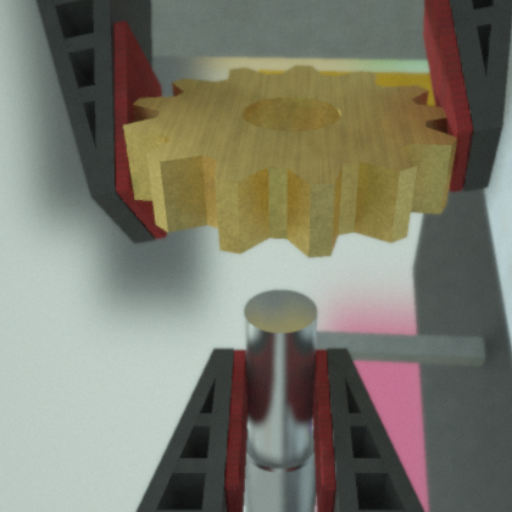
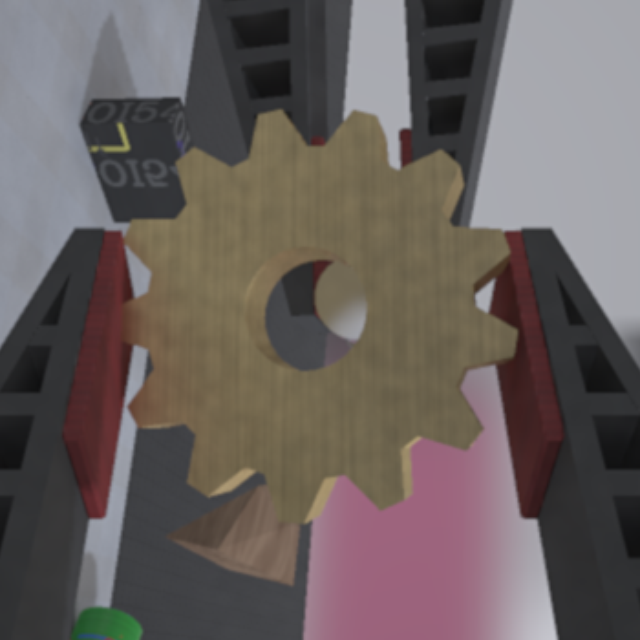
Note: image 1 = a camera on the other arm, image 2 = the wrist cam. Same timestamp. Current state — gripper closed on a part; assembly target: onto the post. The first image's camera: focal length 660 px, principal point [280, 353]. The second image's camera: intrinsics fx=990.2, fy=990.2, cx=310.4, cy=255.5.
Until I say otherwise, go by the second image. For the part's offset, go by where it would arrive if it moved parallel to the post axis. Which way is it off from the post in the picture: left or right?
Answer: Left

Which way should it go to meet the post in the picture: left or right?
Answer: Right

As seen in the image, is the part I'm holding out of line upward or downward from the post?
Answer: downward

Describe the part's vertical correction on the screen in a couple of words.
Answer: Move it up

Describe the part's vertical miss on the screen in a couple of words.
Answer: Too far down
